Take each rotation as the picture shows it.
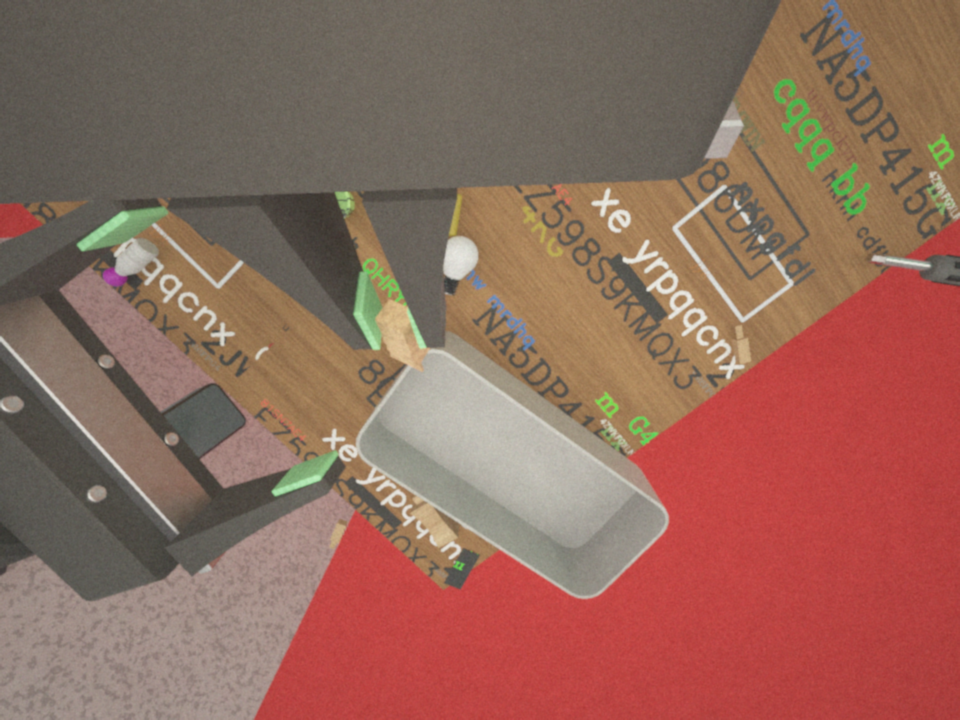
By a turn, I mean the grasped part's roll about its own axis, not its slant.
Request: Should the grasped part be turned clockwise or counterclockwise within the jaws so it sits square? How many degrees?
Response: 28.4° counterclockwise
